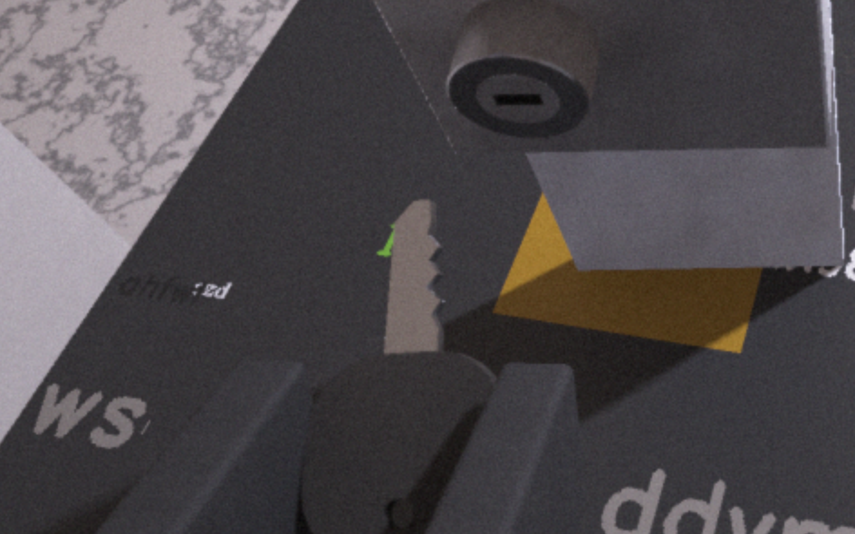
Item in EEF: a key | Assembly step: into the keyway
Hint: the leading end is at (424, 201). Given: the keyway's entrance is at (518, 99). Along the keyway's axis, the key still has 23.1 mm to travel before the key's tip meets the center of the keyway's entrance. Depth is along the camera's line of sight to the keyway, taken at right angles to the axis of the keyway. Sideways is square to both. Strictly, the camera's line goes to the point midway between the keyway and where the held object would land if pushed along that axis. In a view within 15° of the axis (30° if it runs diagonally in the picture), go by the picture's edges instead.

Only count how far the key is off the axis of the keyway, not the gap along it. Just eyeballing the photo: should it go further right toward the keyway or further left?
It should go further right.

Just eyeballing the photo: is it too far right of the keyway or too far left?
It's too far left.

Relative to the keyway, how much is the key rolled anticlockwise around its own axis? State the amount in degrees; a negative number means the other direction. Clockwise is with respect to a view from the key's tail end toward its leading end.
-2

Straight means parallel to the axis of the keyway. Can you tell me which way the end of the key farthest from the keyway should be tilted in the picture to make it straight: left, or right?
Left

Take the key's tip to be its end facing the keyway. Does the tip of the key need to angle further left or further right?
Further right

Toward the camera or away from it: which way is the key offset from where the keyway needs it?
Toward

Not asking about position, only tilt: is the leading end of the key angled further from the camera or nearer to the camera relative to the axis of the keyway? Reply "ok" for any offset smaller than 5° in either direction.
Nearer

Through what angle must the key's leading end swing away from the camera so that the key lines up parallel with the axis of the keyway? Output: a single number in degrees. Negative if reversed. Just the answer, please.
18

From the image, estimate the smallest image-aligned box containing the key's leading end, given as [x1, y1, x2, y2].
[414, 199, 435, 203]

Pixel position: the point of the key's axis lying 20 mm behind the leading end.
(414, 345)

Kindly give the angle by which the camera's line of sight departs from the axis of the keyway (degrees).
55

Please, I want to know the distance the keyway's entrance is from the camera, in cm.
18.5 cm

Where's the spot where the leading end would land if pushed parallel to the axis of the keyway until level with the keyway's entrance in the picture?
(460, 75)

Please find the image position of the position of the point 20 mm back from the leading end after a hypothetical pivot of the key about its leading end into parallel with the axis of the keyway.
(388, 332)
